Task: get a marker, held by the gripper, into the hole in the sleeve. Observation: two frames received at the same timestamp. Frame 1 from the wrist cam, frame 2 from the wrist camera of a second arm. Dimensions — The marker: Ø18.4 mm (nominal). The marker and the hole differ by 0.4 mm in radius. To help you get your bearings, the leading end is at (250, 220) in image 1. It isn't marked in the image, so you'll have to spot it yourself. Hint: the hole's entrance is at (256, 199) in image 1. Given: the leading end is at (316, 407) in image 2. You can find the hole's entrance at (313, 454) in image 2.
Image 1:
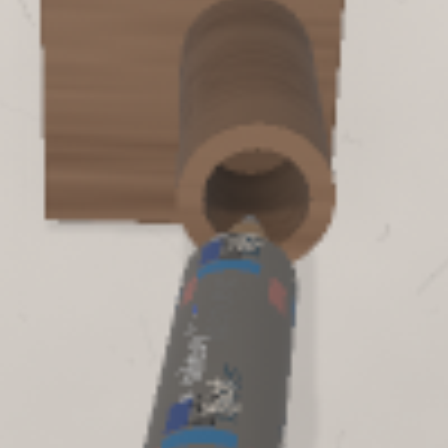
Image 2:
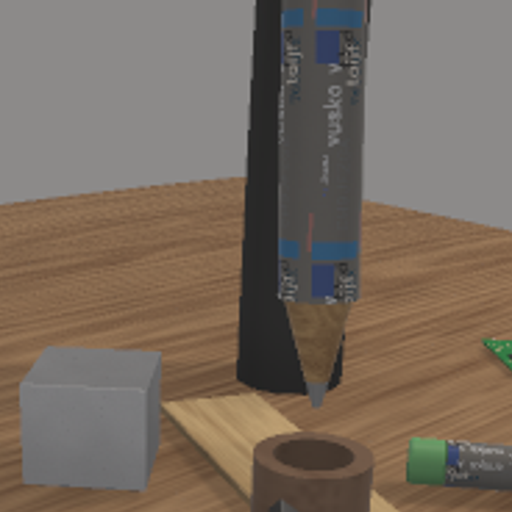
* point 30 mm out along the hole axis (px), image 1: (261, 275)
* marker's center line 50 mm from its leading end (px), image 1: (228, 358)
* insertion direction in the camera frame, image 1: [-0.01, -0.56, 0.83]
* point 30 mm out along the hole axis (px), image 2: (322, 330)
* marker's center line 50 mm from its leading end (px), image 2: (320, 189)
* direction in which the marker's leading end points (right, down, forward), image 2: [-0.02, 0.96, 0.29]
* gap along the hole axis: 11 mm
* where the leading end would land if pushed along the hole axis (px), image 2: (313, 451)
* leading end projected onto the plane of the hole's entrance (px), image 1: (248, 194)
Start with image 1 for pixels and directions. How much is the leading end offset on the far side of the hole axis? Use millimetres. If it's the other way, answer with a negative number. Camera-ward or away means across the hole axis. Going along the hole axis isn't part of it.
-1
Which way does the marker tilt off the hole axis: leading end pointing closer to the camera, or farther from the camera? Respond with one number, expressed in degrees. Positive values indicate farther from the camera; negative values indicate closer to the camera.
+1.3
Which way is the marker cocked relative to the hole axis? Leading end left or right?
right
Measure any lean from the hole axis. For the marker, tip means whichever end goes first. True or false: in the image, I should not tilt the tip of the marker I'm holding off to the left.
False
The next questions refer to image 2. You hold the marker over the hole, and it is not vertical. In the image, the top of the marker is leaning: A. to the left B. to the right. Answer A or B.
A
